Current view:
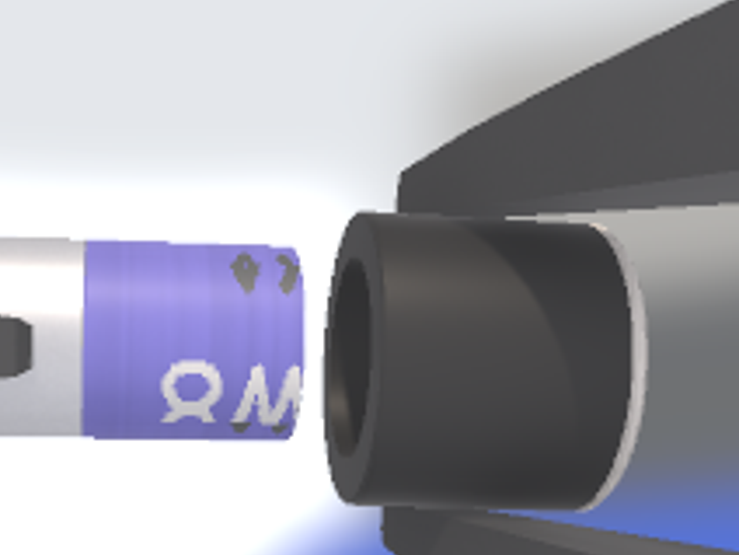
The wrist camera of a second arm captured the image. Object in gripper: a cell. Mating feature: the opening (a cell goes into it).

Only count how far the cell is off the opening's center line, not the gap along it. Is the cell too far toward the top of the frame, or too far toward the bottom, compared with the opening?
Too far toward the top
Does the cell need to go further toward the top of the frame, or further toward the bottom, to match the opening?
Further toward the bottom
